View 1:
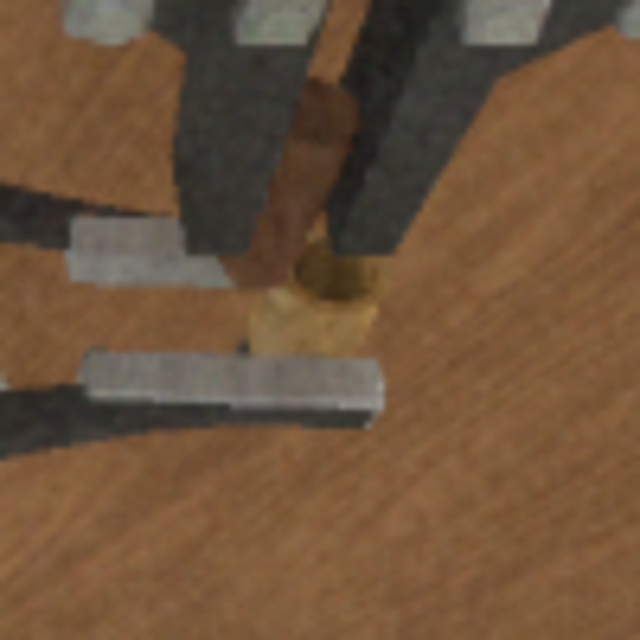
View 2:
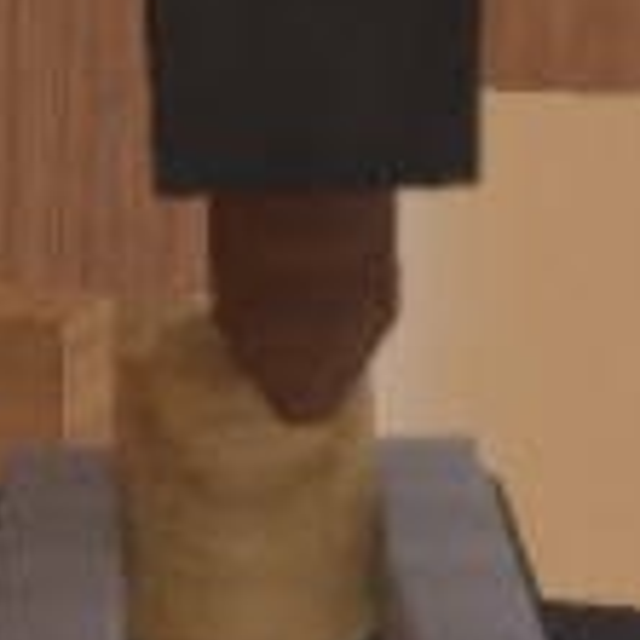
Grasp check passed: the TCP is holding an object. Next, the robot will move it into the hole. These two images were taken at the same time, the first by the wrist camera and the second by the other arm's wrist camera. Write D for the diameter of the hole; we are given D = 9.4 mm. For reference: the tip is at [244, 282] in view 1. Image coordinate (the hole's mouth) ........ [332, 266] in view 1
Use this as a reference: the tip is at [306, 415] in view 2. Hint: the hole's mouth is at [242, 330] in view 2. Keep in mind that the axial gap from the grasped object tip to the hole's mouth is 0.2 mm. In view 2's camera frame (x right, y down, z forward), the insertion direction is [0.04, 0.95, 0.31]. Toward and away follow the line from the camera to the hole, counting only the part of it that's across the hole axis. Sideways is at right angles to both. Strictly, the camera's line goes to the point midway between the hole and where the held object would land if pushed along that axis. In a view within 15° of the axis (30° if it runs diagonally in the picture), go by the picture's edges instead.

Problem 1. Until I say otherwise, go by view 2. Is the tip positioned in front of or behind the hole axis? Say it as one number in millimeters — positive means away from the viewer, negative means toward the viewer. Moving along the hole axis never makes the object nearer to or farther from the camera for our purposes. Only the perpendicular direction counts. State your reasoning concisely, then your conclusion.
View 2: tip at [306, 415], hole at [242, 330]
View 1: tip at [244, 282], hole at [332, 266]
Let g be the gap along the axis, d the offset away from view 2's camera, and s the offset to the right in view 2
s ≈ 3.2 mm
In view 2 it looks -4.2 mm out along the axis: 0.92 g + 0.4 d = -4.2
In view 1 it looks -8.4 mm across the axis (right is positive): 0.9 d + 0.43 s = -8.4
Solving: g = 0.2 mm, d = -10.9 mm
So: -10.9
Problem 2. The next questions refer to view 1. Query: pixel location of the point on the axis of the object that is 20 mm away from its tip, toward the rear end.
[286, 182]
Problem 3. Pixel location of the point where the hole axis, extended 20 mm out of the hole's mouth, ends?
[377, 165]
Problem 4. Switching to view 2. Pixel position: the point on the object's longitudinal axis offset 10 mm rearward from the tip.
[303, 223]
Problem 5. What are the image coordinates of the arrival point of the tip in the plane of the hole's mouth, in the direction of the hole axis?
[306, 419]
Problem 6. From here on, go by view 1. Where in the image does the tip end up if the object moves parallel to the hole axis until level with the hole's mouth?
[244, 283]
